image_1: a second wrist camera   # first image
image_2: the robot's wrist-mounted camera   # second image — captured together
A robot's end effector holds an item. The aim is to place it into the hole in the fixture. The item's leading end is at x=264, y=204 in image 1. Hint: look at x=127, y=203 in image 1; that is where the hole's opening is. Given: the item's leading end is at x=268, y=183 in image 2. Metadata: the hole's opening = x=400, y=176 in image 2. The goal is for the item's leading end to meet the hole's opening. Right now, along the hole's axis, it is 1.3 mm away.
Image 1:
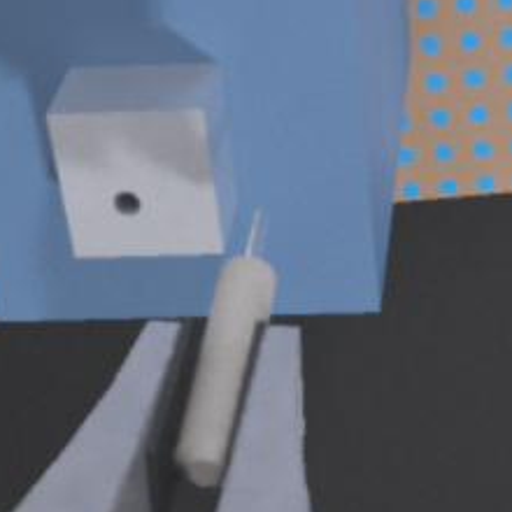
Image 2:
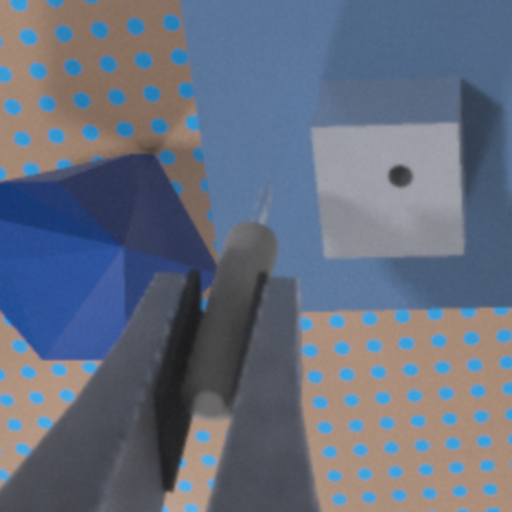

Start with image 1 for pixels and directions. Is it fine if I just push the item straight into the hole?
Not yet. Tilt the item's back end 2° nearer to the camera, pivoting on its leading end. Move the item 19.0 mm to the left and 8.0 mm further from the camera. Then push it straight in.
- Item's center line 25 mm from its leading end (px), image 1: x=243, y=301
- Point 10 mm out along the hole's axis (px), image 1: x=113, y=237
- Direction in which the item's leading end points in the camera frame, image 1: [0.04, -0.62, 0.78]
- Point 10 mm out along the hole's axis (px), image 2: x=397, y=208
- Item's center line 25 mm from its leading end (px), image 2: x=247, y=262
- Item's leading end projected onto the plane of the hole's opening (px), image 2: x=269, y=179
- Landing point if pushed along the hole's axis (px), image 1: x=265, y=200
